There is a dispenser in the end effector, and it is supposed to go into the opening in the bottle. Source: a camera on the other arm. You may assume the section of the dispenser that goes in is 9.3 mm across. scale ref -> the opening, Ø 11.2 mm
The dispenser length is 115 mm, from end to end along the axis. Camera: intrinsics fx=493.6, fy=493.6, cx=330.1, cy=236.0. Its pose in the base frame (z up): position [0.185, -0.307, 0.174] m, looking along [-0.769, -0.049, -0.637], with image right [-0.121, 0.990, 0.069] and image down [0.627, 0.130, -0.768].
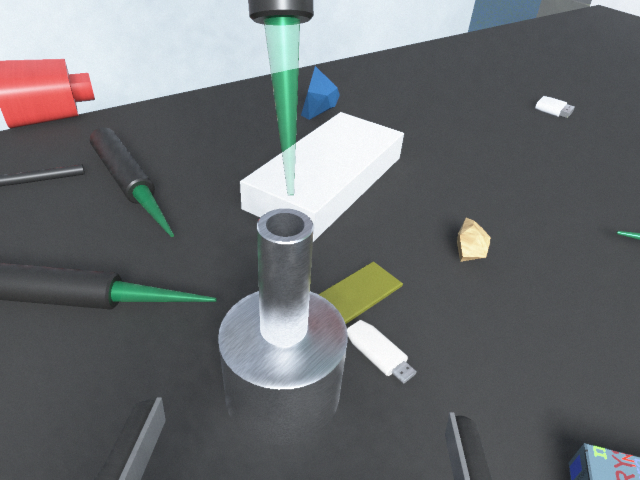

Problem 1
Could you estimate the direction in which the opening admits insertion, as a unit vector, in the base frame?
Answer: [0.00, 0.00, -1.00]
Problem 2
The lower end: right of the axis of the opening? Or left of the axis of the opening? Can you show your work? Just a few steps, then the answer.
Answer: Lower end at (290, 195), opening at (285, 224)
Gap along the axis ≈ 10.6 mm
Pushed straight in, it lands at (290, 225)
Its miss has a component of 4.8 px right
Scale that way ≈ 3.46 px/mm
Offset = 4.8 / 3.46 = 1.4 mm
Answer: Right
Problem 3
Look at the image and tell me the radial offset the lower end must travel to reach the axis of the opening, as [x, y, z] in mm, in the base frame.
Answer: [0.0, -1.4, 0.0]
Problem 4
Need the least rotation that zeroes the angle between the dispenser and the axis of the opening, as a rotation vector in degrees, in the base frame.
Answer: [-9, 25, 0]
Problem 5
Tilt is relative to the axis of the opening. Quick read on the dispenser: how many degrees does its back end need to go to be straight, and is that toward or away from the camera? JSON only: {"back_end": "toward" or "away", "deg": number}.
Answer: {"back_end": "toward", "deg": 26}
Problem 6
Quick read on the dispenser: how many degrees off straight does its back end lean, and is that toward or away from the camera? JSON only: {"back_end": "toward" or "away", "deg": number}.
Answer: {"back_end": "away", "deg": 26}
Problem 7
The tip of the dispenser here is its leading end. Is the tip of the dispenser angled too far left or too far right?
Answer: Too far right
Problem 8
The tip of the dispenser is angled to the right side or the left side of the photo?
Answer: It is angled to the right side.
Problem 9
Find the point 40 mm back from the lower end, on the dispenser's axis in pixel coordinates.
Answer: (282, 40)
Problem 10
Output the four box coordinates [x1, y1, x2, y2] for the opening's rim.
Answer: [266, 212, 304, 236]
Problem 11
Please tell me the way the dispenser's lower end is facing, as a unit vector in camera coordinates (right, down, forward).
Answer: [0.03, 0.97, 0.24]
